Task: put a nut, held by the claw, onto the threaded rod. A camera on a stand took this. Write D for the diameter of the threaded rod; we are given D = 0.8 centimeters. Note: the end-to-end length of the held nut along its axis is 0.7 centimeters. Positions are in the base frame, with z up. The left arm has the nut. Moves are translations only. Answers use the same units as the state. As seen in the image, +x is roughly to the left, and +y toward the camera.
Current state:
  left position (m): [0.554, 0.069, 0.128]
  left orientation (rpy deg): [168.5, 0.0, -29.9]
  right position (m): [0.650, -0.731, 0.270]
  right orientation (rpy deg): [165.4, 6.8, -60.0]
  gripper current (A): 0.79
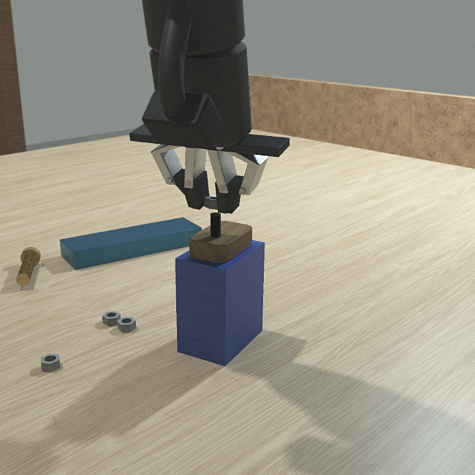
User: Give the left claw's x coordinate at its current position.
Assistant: 0.554
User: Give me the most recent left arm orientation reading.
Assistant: [168.5, 0.0, -29.9]
